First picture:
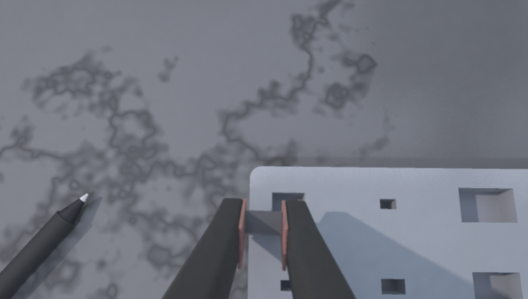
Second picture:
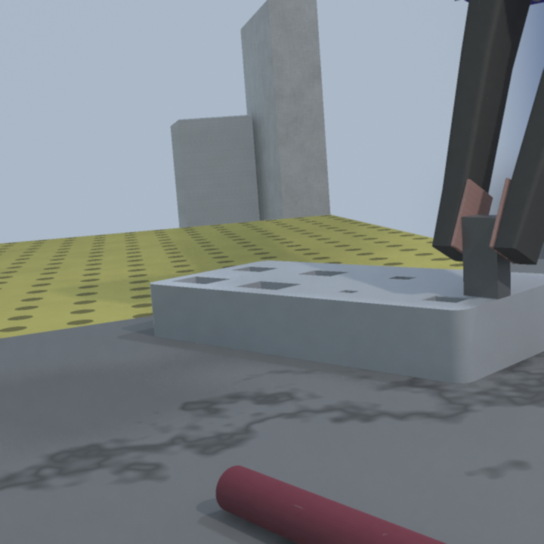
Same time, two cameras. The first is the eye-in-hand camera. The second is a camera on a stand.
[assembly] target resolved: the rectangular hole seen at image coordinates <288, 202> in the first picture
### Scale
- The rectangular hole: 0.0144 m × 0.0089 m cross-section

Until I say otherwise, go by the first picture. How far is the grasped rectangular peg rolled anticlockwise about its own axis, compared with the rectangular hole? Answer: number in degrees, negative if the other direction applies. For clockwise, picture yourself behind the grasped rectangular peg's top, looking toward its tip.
-1

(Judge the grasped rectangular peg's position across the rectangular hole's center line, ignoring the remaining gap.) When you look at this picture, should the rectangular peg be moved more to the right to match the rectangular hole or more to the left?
right

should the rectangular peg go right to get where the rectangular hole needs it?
yes

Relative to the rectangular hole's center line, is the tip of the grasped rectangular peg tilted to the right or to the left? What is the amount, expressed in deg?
Right, 1°

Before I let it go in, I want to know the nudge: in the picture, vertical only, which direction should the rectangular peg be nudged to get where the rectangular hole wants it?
Up

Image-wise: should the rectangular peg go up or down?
Up

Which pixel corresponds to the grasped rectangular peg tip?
(264, 225)

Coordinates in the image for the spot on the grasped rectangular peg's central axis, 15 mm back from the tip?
(263, 223)

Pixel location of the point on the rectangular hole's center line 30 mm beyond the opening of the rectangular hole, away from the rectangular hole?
(293, 194)

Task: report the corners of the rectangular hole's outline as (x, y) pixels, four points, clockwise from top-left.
(272, 192), (304, 193), (305, 213), (272, 212)

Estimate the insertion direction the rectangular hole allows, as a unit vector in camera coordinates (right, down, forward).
[0.00, 0.24, 0.97]

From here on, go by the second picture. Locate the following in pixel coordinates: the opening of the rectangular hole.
(445, 299)

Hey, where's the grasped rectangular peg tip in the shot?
(487, 295)

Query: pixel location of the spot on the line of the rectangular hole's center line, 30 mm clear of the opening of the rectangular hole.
(441, 213)

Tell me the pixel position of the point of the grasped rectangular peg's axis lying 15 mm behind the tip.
(486, 252)

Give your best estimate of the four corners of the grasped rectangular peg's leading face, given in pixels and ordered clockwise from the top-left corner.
(463, 295), (476, 291), (510, 295), (497, 299)

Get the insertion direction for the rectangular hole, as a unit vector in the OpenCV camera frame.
[0.07, 0.99, 0.13]

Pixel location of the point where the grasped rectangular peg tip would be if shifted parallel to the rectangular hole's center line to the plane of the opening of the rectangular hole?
(487, 296)

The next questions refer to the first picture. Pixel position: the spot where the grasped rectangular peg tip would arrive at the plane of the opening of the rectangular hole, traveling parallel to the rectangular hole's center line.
(264, 225)
